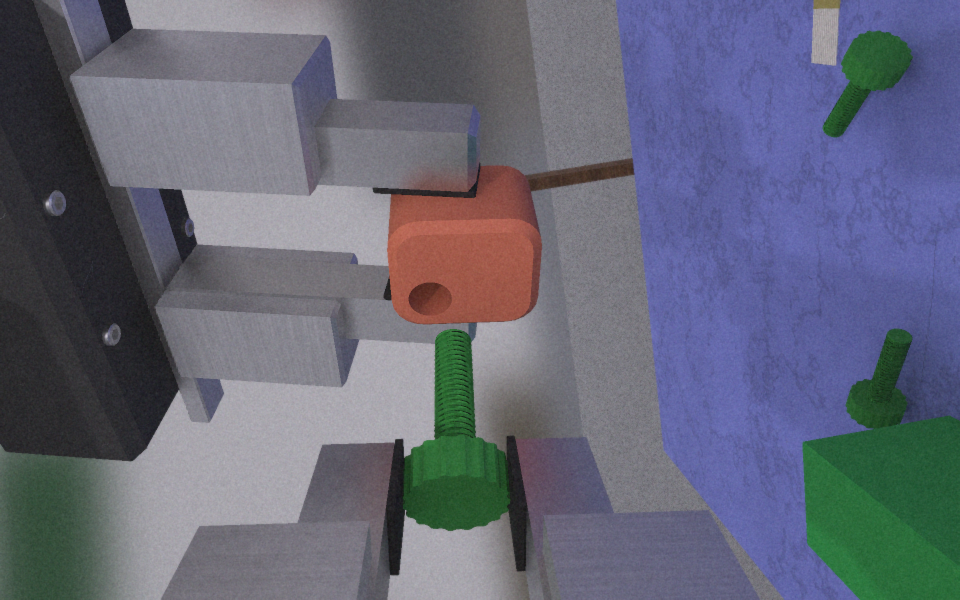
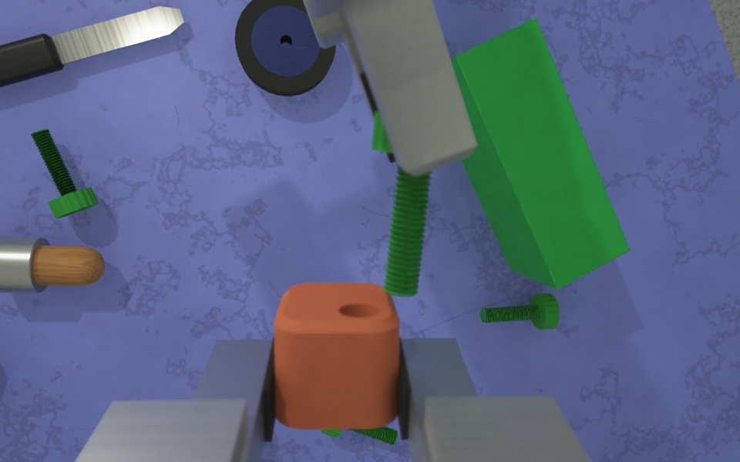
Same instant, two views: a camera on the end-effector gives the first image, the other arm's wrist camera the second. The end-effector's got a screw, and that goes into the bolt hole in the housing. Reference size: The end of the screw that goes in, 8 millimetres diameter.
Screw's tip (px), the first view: (453, 340)
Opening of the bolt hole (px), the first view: (430, 299)
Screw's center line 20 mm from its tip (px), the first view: (454, 416)
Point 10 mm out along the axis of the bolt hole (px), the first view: (430, 331)
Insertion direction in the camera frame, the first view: [-0.06, -0.63, 0.77]
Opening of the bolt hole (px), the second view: (359, 310)
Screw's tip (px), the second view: (400, 291)
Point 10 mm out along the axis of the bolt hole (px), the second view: (359, 265)
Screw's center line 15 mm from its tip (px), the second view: (407, 226)
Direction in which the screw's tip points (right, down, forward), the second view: [-0.10, 0.98, 0.20]
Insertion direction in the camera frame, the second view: [-0.01, 0.98, 0.19]
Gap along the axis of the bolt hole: 2.8 mm
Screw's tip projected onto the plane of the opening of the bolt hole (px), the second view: (400, 303)
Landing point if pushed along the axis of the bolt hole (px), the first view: (452, 331)
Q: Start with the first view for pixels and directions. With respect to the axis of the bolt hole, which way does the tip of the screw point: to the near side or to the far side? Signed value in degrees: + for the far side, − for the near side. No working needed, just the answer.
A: -5
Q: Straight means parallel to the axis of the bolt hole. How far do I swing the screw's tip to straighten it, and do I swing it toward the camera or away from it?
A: 5°, away from the camera
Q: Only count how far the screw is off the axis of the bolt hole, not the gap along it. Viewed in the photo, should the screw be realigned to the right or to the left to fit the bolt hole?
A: Left
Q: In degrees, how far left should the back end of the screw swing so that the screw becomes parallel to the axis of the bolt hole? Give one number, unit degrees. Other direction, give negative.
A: -1
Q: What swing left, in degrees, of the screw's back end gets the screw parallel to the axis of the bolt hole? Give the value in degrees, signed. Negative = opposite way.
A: -1
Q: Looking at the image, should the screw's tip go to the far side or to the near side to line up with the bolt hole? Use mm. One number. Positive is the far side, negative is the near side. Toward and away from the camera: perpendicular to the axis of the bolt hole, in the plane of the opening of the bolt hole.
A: -9.3
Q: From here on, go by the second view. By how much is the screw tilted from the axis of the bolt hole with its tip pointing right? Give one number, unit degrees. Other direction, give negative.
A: -5
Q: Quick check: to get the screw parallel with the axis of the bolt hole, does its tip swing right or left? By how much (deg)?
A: 5 degrees right
